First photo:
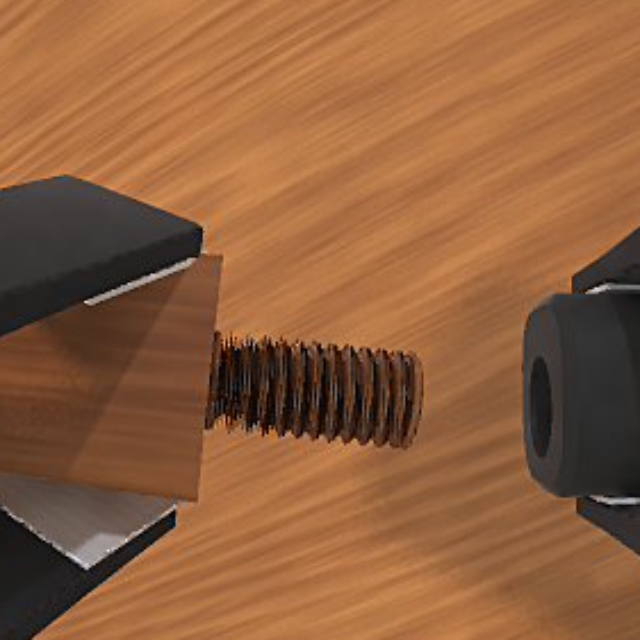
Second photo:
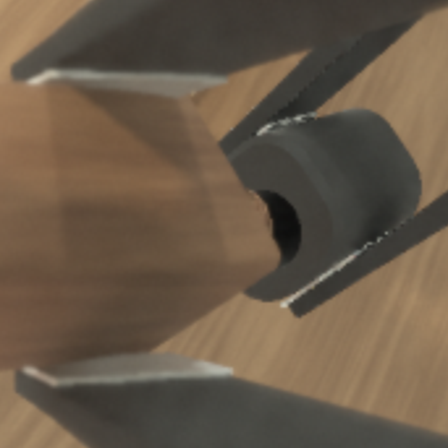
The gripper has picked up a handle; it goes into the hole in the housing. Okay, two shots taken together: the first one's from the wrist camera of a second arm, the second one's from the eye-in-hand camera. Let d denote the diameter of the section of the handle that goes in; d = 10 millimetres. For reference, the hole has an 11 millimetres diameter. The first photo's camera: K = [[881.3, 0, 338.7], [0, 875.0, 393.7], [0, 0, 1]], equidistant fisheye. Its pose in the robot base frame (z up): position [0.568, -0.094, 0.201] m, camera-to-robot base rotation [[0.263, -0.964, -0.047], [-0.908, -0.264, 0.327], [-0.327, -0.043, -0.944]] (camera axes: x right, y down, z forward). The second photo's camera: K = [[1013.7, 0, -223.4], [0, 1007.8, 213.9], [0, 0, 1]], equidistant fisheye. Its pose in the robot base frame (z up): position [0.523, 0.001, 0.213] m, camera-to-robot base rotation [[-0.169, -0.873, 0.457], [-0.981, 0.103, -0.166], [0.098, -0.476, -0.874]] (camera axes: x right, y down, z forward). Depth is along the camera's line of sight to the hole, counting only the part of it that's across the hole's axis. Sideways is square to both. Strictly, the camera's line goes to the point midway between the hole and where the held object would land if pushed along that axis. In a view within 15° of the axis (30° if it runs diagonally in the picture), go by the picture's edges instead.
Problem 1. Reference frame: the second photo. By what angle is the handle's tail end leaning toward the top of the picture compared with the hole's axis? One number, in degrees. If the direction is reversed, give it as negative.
+9
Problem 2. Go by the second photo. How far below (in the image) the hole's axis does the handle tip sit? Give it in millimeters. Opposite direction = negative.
-1.9
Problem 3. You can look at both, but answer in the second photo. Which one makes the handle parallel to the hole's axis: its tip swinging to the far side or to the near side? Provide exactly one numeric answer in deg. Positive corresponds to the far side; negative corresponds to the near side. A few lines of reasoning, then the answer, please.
Tip at [236, 226]
30 mm back along its center line: [108, 229]
If it were straight, that would be at [92, 285]
The difference has a component of 31.8 px to the near side
At about 7.75 px/mm, that's 31.8 / 7.75 = 4.1 mm
Its tail end leans asin(4.1 / 30) = 8° that way, so its tip points to the far side
=> -8
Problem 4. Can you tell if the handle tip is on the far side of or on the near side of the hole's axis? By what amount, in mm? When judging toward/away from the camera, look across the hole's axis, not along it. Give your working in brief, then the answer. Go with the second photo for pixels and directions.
The second photo: tip at [236, 226], hole at [266, 230]
The first photo: tip at [411, 401], hole at [539, 407]
Let g be the gap along the axis, d the offset away from the second photo's camera, and s the offset downward in the second photo
s ≈ -1.9 mm
In the second photo it looks 3.2 mm out along the axis: 0.5 g + 0.87 d + 0.01 s = 3.2
In the first photo it looks 12.6 mm out along the axis: 0.98 g + 0.21 d + 0.05 s = 12.6
Solving: g = 13.9 mm, d = -4.3 mm
=> Near side, 4.3 mm
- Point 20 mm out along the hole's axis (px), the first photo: [348, 411]
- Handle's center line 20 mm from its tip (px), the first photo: [206, 379]
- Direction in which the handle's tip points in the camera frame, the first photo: [0.98, 0.10, 0.16]
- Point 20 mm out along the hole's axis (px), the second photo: [191, 263]
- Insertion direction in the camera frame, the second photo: [0.81, -0.19, 0.56]
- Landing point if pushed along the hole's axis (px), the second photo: [285, 206]
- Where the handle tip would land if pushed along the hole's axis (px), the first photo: [549, 398]
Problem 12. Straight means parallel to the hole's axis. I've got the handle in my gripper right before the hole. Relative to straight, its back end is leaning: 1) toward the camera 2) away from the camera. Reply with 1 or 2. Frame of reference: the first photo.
1
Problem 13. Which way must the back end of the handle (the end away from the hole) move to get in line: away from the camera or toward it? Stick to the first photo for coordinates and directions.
Away from the camera
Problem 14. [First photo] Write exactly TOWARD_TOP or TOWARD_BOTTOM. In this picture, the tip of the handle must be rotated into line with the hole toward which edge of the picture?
TOWARD_TOP
